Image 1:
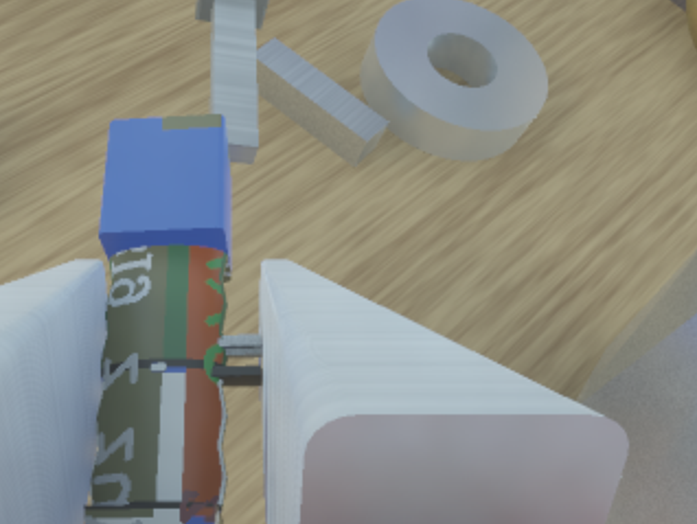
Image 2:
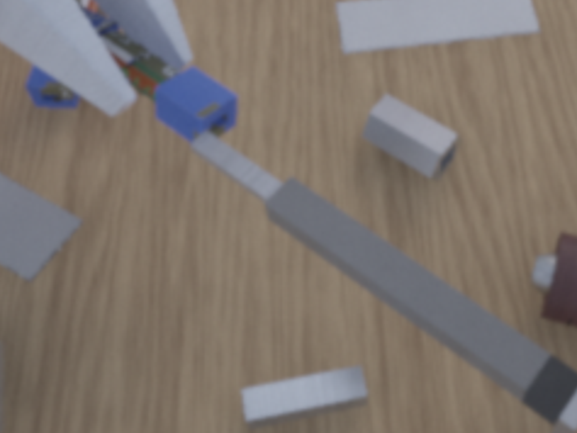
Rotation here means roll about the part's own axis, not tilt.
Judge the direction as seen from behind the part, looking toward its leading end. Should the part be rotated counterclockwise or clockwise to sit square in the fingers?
Clockwise
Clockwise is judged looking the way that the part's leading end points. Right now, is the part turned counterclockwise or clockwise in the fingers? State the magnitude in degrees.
Counterclockwise, 5°
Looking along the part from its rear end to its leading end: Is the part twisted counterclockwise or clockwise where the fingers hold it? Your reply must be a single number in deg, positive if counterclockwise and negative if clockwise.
5
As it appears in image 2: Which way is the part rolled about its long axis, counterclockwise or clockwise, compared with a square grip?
Clockwise
